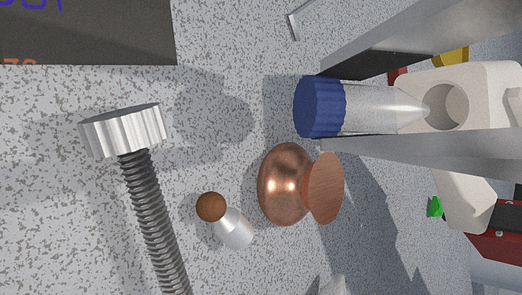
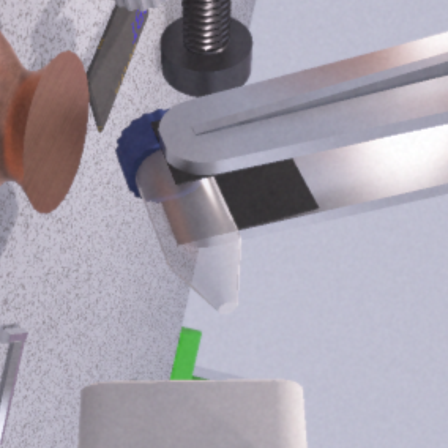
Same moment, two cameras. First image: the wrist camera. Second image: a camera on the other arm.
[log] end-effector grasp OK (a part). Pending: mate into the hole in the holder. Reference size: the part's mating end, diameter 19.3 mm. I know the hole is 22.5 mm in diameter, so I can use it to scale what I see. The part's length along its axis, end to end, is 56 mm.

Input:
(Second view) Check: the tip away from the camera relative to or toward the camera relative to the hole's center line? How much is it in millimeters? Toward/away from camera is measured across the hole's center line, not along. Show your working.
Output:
The second view: tip at (228, 307), hole at (201, 404)
The first view: tip at (426, 111), hole at (440, 107)
Let g be the gap along the axis, d the offset away from the second view's camera, and s the offset to the right in the second view
s ≈ 6.6 mm
In the second view it looks 22.1 mm out along the axis: 0.95 g - 0.3 d + 0.01 s = 22.1
In the first view it looks 0.5 mm across the axis (down is positive): -1.0 d + 0.09 s = 0.5
Solving: g = 23.2 mm, d = 0.1 mm
So: away, 0.1 mm
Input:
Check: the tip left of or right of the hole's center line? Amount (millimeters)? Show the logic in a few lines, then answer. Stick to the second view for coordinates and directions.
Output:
Tip at (228, 307), hole at (201, 404)
Gap along the axis ≈ 23.2 mm
Pushed straight in, it lands at (231, 403)
Its miss has a component of 30.0 px right
Scale that way ≈ 4.54 px/mm
Offset = 30.0 / 4.54 = 6.6 mm
So: right, 6.6 mm
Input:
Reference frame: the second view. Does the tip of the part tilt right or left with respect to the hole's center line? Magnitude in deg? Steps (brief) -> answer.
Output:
Tip at (228, 307)
30 mm back along its center line: (188, 213)
If it were straight, that would be at (224, 198)
The difference has a component of 36.6 px left
At about 3.96 px/mm, that's 36.6 / 3.96 = 9.2 mm
Its rear end leans asin(9.2 / 30) = 18° that way, so its tip points right
So: right, 18 deg
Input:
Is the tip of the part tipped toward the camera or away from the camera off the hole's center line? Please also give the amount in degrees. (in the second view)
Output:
toward, 8 deg
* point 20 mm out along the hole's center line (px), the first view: (416, 111)
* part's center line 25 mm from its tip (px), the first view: (375, 109)
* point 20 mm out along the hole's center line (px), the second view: (199, 320)
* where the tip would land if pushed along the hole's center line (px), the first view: (454, 106)
